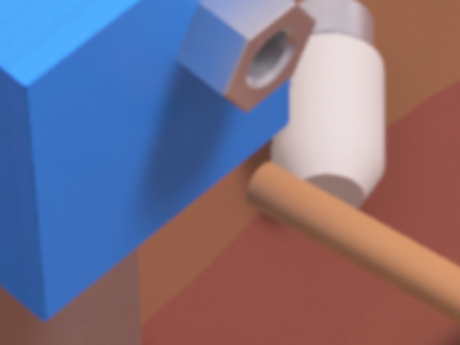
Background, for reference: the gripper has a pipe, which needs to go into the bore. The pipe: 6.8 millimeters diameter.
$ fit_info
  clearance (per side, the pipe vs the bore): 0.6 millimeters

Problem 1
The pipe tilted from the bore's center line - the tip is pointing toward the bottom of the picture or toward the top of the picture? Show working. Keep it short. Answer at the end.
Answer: Tip at (261, 183)
30 mm back along its center line: (428, 277)
If it were straight, that would be at (415, 304)
The difference has a component of 28.5 px toward the top of the picture
At about 7.2 px/mm, that's 28.5 / 7.2 = 4.0 mm
Its rear end leans asin(4.0 / 30) = 8° that way, so its tip points toward the bottom of the picture
Answer: down
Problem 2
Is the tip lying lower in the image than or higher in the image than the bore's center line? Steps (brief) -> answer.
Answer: Tip at (261, 183), bore at (271, 58)
Gap along the axis ≈ 0.6 mm
Pushed straight in, it lands at (258, 181)
Its miss has a component of 105.2 px toward the bottom of the picture
Scale that way ≈ 7.15 px/mm
Offset = 105.2 / 7.15 = 14.7 mm
Answer: lower
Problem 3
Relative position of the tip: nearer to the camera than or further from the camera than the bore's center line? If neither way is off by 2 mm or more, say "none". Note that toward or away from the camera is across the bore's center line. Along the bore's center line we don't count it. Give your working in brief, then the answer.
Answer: Tip at (261, 183), bore at (271, 58)
Gap along the axis ≈ 0.6 mm
Pushed straight in, it lands at (258, 181)
Its miss has a component of 63.6 px further from the camera
Scale that way ≈ 3.02 px/mm
Offset = 63.6 / 3.02 = 21.1 mm
Answer: further
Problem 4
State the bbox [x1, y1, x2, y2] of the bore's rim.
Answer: [251, 33, 292, 83]
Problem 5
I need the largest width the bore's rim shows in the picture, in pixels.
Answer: 59
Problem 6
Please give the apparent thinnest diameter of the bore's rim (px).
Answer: 26
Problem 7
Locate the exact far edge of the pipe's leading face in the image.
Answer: (270, 189)
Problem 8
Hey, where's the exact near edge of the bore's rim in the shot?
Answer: (261, 50)
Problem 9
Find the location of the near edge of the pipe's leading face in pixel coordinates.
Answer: (252, 177)
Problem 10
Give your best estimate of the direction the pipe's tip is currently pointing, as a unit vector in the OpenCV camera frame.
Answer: [-0.75, -0.46, 0.47]
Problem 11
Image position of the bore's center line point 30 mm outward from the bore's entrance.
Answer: (434, 181)
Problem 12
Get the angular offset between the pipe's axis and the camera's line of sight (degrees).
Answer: 63
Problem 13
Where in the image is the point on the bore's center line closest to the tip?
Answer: (275, 61)
